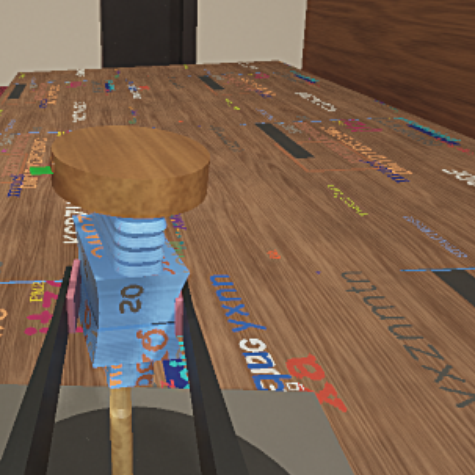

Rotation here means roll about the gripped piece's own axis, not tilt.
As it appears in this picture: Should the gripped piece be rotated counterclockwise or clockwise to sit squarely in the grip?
clockwise
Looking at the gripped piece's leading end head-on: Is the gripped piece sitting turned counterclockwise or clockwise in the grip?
clockwise
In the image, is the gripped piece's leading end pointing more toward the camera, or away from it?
away
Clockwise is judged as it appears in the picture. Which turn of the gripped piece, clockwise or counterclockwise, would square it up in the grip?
clockwise
